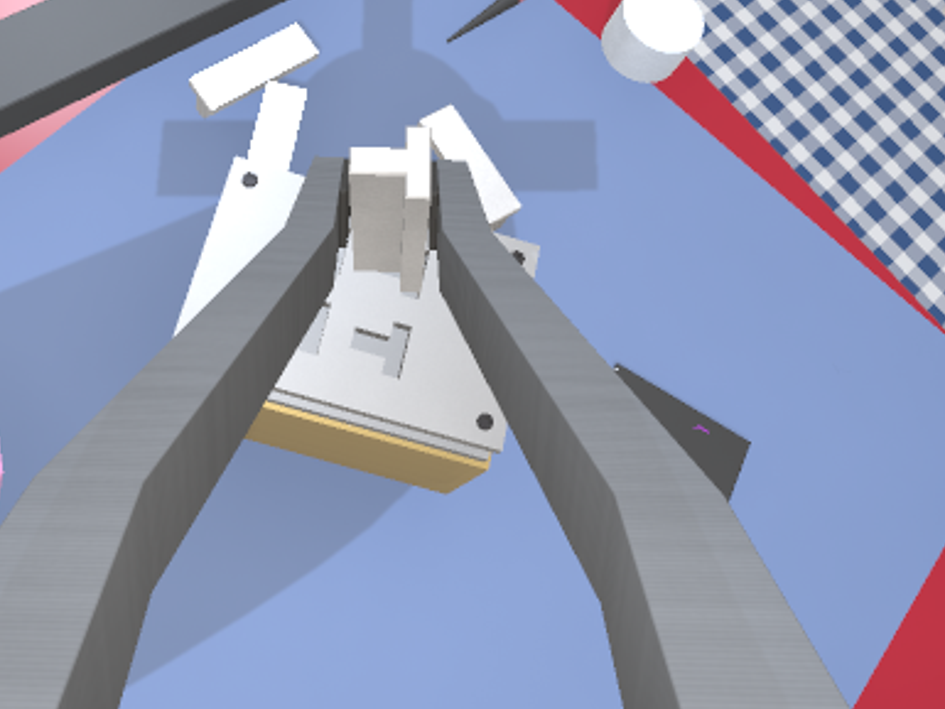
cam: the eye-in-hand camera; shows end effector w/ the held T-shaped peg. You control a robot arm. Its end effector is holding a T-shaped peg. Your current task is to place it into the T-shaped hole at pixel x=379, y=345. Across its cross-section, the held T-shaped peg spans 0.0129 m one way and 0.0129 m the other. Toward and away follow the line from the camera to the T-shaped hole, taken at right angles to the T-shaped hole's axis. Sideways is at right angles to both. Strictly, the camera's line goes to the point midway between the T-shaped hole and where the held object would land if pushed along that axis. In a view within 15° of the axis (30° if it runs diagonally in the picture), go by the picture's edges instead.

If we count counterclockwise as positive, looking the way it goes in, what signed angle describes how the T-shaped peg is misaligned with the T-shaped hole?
11.8°
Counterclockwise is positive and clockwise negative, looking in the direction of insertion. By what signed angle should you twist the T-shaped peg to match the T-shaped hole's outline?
-11.8°
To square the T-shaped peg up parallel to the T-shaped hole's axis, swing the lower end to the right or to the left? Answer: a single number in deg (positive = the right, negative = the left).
-9.7
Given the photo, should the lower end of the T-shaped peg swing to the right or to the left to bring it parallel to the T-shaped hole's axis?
Left
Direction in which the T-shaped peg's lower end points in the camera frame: [-0.02, 0.46, 0.89]
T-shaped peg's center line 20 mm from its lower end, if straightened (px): (407, 223)
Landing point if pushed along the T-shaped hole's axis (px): (346, 338)
